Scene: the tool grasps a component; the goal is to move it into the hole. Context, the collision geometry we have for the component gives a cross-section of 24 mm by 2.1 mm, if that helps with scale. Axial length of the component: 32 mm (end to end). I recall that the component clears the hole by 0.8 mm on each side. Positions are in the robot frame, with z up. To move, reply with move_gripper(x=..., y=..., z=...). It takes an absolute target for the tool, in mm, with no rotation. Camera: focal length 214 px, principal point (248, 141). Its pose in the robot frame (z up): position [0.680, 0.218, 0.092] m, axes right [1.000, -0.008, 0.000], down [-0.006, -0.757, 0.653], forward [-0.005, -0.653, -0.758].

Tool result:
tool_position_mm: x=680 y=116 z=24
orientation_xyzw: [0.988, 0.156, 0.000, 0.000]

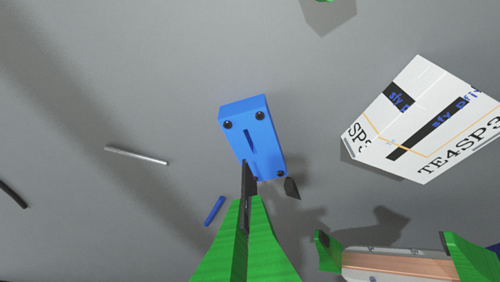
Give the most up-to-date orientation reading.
[0.988, 0.156, 0.000, 0.000]
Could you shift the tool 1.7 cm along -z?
move_gripper(x=680, y=116, z=7)
